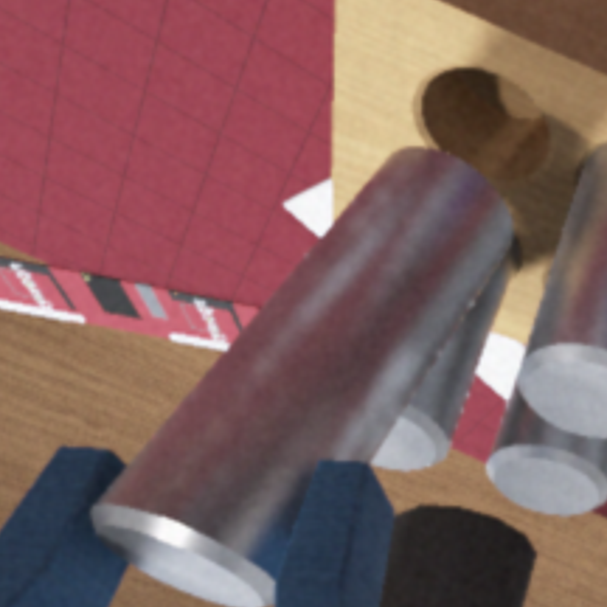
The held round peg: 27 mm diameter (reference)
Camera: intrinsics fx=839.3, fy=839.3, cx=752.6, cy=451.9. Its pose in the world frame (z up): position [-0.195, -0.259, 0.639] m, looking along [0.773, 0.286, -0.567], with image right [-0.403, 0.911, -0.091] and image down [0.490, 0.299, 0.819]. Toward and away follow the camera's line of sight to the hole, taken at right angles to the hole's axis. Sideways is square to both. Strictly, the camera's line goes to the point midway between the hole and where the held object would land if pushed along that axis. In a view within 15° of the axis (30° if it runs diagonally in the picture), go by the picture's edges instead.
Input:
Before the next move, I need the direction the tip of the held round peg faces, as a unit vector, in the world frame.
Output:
[-0.06, 0.16, -0.99]
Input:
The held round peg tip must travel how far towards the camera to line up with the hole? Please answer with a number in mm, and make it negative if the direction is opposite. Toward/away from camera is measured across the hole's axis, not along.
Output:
0.0
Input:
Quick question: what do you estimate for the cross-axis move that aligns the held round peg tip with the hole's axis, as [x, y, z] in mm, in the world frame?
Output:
[0.0, 0.0, 0.0]
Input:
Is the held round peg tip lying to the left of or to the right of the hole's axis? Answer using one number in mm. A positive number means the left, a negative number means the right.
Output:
0.0
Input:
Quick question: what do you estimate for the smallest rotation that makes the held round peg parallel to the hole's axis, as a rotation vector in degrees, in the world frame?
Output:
[-9, -3, 0]
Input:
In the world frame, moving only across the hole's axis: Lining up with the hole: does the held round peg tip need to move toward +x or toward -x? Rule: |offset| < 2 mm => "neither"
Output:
neither
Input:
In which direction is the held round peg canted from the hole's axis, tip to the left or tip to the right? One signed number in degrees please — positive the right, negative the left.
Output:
8
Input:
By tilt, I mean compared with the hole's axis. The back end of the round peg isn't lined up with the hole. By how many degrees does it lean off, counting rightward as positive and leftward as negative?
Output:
-8°
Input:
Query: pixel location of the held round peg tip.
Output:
(452, 200)
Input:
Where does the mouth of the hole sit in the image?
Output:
(484, 131)
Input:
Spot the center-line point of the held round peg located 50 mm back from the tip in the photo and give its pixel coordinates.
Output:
(314, 389)
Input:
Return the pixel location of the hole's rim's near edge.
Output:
(506, 83)
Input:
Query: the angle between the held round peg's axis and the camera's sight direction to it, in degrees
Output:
51°
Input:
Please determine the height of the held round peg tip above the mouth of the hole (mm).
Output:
22.9 mm
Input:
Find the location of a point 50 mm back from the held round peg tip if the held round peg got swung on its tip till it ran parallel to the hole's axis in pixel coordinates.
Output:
(363, 397)
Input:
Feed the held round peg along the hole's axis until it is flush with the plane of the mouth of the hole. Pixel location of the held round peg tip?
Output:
(484, 130)
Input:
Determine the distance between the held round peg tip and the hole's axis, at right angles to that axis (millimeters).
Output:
0.0 mm
